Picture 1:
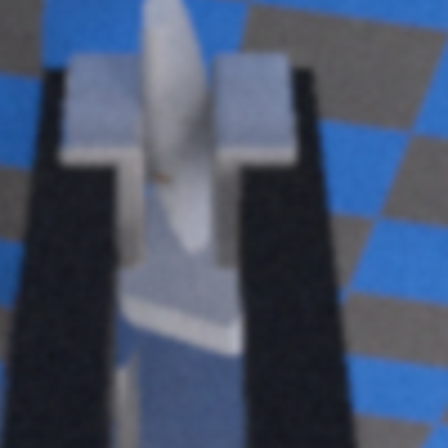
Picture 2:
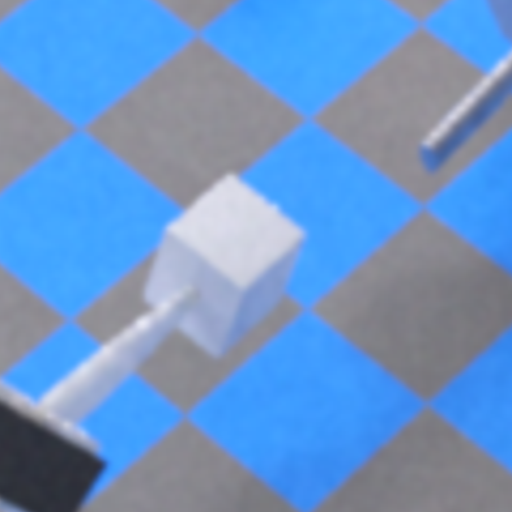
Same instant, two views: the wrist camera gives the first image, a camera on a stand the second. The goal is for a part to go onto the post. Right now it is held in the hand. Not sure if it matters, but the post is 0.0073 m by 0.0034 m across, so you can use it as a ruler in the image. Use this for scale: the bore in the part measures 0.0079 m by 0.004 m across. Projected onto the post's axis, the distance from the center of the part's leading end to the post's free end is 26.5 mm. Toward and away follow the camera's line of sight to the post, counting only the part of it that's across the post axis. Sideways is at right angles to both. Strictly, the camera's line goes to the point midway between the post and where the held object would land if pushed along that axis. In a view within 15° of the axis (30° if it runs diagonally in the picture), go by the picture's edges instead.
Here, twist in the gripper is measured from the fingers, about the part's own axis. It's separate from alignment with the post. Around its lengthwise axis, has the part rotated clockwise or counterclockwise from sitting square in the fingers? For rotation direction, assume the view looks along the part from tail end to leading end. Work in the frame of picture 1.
clockwise
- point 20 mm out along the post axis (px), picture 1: (117, 282)
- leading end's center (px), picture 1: (204, 269)
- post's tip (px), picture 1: (122, 344)
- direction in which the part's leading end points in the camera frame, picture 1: [0.06, 0.38, 0.92]
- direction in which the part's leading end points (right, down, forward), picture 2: [0.55, -0.52, 0.65]
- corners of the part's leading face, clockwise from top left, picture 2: (230, 171), (307, 233), (280, 303), (205, 242)

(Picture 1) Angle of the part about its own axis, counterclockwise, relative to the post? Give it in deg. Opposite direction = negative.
-13
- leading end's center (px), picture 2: (255, 238)

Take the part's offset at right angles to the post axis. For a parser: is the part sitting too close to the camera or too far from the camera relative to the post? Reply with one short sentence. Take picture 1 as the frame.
It is too close to the camera.
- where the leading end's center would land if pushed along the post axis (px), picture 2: (371, 122)
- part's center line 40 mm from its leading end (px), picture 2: (74, 398)
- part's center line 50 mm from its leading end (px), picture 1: (180, 132)
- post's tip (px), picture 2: (428, 158)

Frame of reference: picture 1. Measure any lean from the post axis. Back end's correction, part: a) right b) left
a

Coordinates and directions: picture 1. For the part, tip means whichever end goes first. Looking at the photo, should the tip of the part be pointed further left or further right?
It should be pointed further left.
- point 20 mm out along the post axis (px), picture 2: (342, 246)
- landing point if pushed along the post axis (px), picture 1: (201, 353)

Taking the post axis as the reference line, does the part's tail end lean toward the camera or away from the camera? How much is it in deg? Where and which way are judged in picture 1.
toward, 10°

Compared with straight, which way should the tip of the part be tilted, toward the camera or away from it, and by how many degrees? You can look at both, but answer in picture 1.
Toward the camera, 10°
